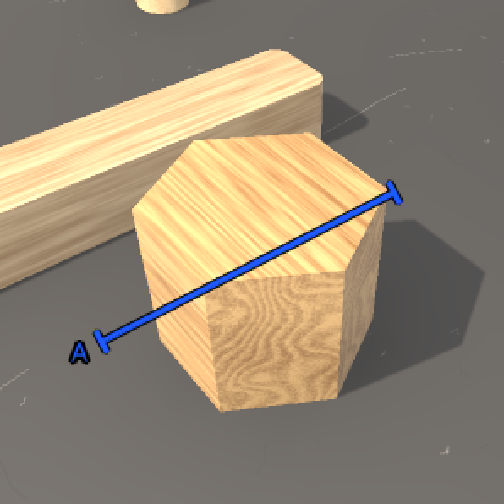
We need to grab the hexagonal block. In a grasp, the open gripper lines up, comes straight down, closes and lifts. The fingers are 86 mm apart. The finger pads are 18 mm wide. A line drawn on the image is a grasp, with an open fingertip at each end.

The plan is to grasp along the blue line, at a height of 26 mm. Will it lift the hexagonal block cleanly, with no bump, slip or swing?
Yes.
